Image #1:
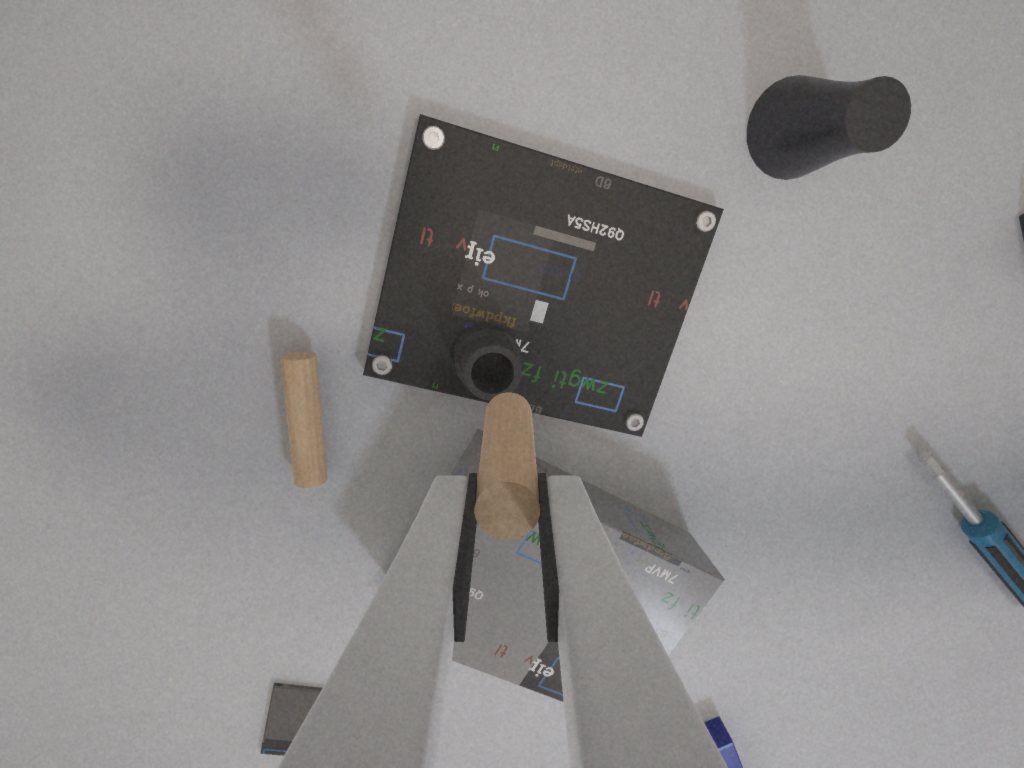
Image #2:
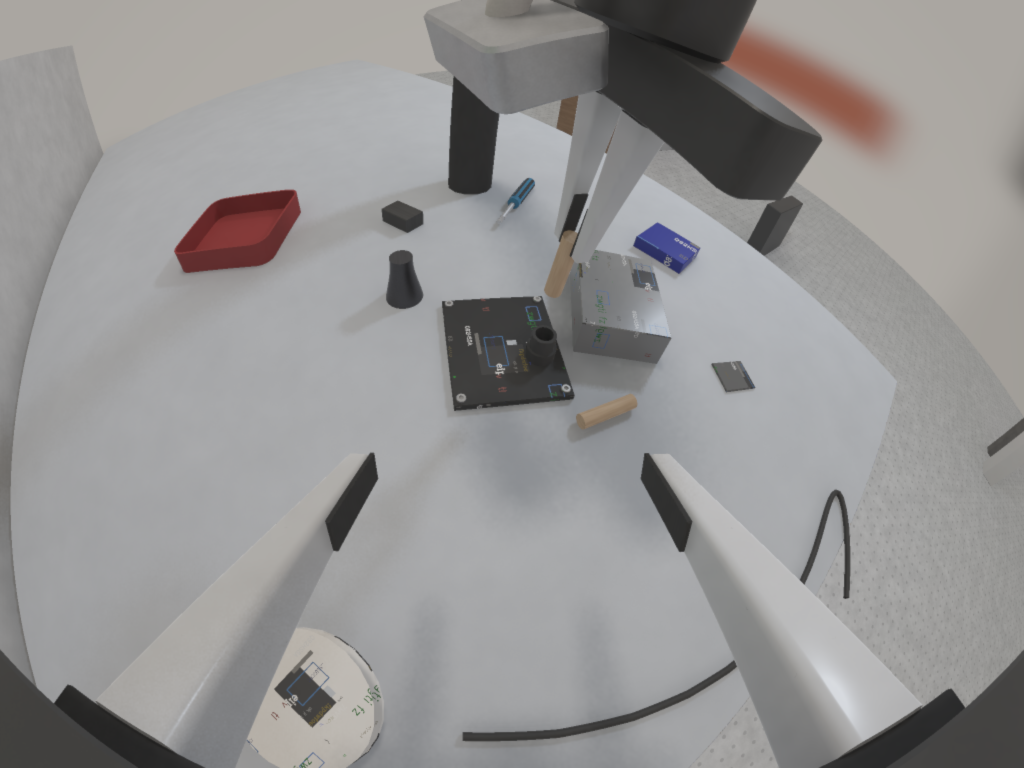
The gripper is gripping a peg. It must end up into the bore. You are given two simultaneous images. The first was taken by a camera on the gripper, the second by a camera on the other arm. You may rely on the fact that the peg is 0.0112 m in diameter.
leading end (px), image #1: (508, 414)
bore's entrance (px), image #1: (492, 373)
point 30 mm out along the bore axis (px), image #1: (503, 407)
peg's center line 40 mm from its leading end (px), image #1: (507, 496)
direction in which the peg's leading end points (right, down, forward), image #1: [0.00, -0.32, 0.95]
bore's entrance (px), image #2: (544, 334)
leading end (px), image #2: (552, 291)
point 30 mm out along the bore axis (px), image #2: (552, 302)
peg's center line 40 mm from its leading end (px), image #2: (570, 244)
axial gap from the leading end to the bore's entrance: 40.5 mm
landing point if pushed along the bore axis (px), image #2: (542, 334)
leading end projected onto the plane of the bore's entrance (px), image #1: (492, 367)

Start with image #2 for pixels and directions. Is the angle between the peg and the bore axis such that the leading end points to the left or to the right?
left

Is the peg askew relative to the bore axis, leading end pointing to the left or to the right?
left

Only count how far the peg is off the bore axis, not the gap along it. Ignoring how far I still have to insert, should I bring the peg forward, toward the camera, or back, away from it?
I should bring it back.

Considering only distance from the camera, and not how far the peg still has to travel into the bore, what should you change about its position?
Move it farther from the camera

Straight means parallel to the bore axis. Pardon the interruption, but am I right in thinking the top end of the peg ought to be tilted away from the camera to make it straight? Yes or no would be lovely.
Yes

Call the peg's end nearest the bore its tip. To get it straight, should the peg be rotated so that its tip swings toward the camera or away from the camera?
Toward the camera
